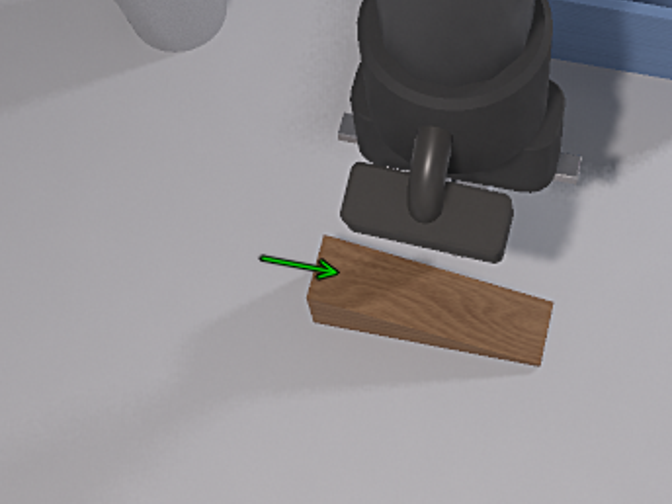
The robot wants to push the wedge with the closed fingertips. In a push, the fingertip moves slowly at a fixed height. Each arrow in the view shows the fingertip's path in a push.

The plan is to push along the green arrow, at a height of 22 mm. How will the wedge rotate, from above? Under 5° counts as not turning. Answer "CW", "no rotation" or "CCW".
no rotation
